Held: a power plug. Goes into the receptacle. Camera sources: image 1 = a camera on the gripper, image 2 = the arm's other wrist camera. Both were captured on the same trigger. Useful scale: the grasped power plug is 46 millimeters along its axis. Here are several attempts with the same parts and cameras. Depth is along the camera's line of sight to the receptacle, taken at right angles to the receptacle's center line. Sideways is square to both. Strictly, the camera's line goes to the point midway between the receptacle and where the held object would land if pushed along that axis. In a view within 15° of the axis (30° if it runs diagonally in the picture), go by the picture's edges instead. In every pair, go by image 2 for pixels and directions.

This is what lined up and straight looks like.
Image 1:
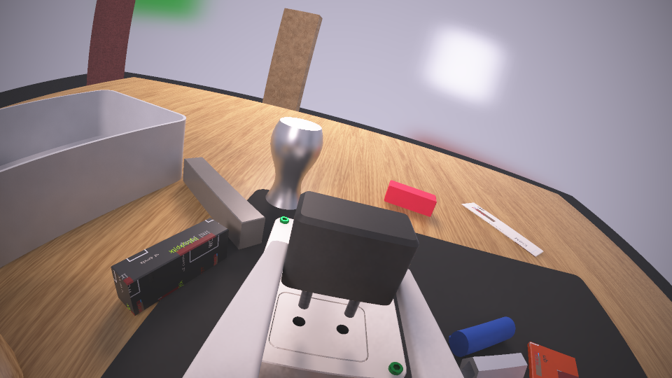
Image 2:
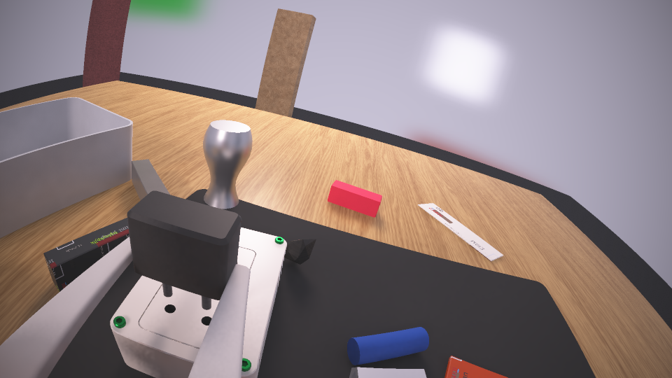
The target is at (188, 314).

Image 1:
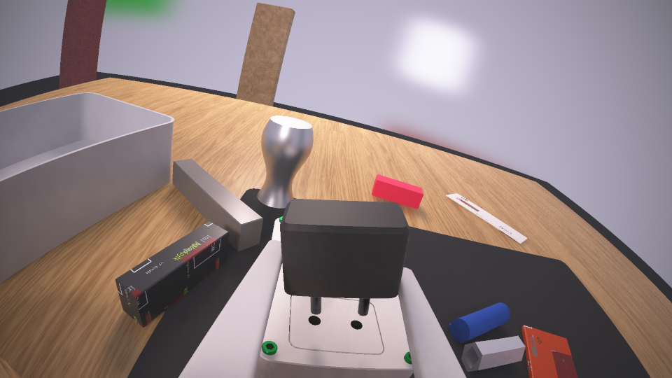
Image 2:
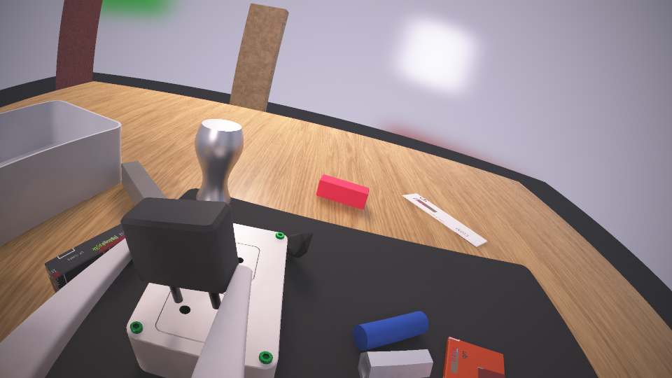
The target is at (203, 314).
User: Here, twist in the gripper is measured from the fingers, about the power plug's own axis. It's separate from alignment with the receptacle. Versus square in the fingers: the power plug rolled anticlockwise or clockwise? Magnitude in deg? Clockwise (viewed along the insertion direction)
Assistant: 0.1° clockwise

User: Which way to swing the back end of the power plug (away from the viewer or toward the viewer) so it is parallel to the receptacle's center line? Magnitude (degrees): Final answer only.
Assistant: 5.4° toward
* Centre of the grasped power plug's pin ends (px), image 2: (197, 303)
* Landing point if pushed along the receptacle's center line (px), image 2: (198, 319)
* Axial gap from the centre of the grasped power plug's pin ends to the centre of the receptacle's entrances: 11.1 mm

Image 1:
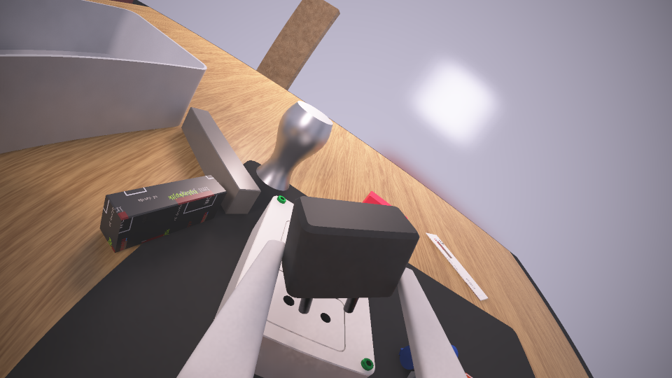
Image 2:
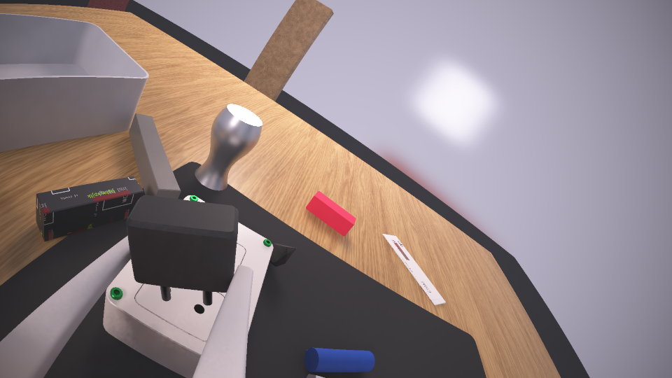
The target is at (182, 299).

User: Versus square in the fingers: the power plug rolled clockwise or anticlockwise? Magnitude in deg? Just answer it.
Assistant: 15.5° anticlockwise

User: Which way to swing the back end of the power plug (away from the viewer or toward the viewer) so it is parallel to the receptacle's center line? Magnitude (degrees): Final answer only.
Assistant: 1.2° toward
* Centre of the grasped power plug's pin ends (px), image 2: (186, 300)
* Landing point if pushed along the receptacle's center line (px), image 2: (180, 313)
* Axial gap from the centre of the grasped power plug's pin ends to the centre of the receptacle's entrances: 11.9 mm

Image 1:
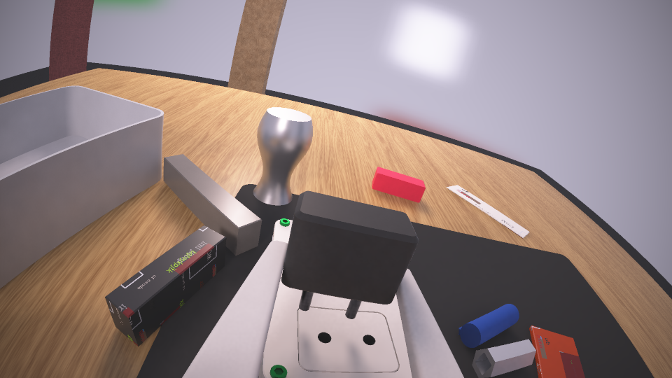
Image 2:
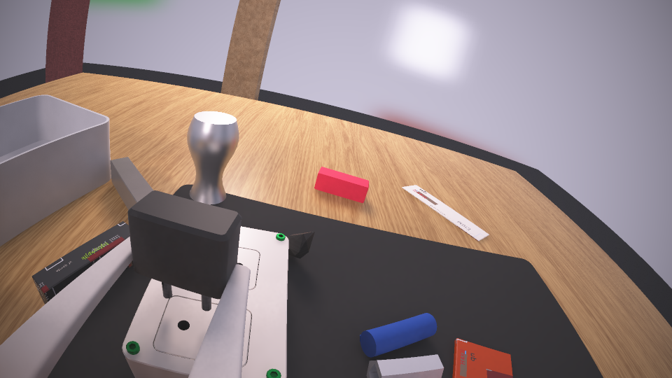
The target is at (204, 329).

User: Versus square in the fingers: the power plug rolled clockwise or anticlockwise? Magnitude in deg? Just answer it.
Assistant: 0.0°

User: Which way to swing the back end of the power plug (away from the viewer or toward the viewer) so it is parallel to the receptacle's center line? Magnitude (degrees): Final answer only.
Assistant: 4.6° toward
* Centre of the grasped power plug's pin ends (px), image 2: (186, 302)
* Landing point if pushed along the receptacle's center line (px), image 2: (187, 311)
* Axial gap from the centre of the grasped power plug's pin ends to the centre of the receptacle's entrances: 7.0 mm

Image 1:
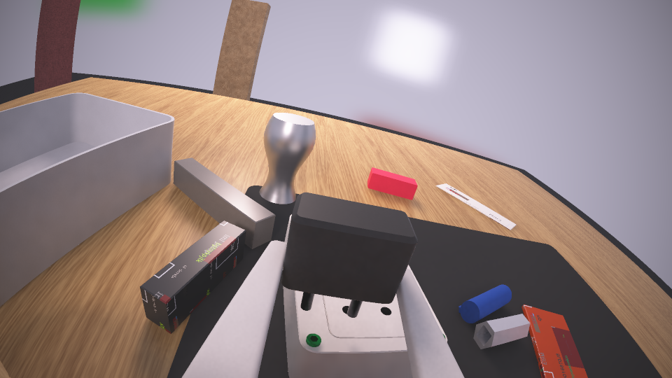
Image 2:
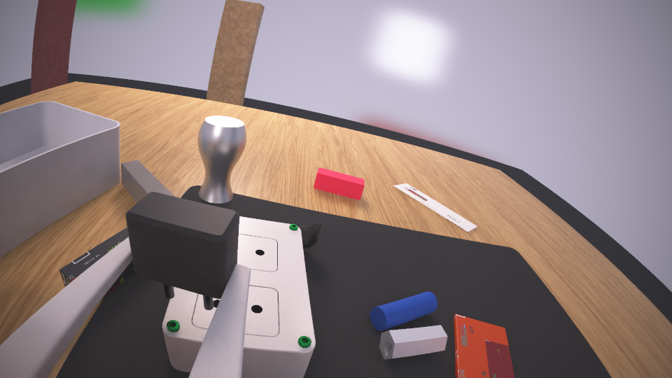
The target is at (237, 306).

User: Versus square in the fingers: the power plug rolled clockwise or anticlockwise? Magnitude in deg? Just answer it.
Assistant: 0.0°

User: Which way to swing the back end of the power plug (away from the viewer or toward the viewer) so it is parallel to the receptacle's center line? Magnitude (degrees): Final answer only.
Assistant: 1.3° toward
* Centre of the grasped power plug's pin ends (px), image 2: (189, 301)
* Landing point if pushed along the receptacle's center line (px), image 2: (189, 313)
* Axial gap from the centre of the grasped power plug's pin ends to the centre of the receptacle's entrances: 8.1 mm

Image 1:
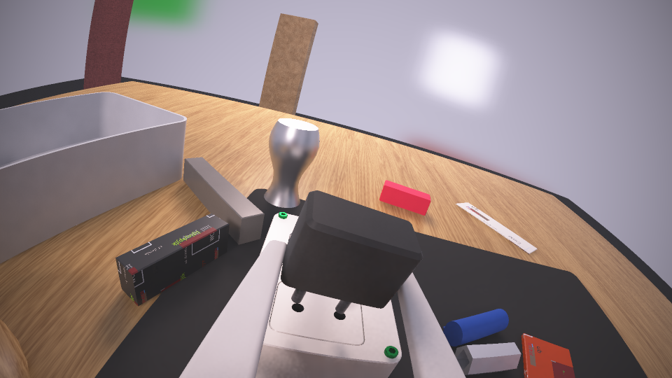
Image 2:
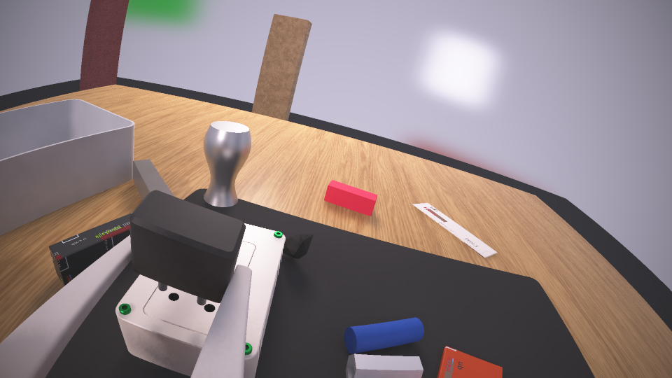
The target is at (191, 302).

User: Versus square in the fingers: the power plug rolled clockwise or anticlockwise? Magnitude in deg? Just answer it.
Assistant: 3.4° anticlockwise

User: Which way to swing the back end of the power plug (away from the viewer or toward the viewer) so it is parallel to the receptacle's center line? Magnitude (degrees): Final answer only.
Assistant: 9.2° away
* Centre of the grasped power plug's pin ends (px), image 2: (181, 295)
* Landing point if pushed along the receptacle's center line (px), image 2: (182, 309)
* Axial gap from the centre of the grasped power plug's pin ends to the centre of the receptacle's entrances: 9.6 mm
